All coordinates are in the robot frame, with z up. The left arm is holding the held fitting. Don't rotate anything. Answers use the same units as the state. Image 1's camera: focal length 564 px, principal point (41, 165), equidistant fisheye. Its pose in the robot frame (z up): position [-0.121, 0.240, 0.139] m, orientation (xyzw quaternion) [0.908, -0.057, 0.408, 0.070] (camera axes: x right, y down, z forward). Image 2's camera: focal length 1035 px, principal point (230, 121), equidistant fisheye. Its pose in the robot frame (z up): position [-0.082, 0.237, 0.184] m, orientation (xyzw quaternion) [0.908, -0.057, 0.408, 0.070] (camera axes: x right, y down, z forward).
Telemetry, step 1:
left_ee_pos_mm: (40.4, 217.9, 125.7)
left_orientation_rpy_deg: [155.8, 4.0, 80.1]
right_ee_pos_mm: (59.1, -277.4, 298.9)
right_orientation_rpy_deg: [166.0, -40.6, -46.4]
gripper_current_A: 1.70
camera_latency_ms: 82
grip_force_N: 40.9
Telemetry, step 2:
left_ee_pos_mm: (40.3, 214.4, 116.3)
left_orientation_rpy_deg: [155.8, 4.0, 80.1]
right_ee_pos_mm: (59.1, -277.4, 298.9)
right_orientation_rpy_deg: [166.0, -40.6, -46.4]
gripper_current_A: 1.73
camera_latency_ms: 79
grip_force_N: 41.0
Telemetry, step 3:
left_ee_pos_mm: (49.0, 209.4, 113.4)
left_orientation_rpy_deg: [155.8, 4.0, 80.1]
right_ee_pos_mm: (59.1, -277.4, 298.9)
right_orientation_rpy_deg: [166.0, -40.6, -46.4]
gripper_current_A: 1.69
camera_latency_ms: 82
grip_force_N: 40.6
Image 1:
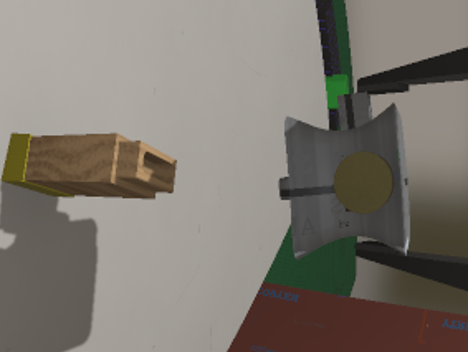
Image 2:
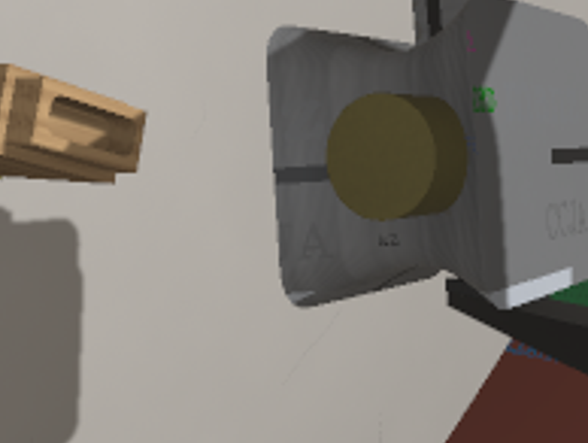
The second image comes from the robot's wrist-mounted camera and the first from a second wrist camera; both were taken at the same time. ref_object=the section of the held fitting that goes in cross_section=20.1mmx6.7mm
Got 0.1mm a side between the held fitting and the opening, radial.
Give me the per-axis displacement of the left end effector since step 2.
(8.7, -5.0, -2.9)
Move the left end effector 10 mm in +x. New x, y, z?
(59.0, 209.4, 113.4)
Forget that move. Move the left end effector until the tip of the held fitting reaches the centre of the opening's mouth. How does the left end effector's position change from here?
(-16.2, 5.9, -37.3)
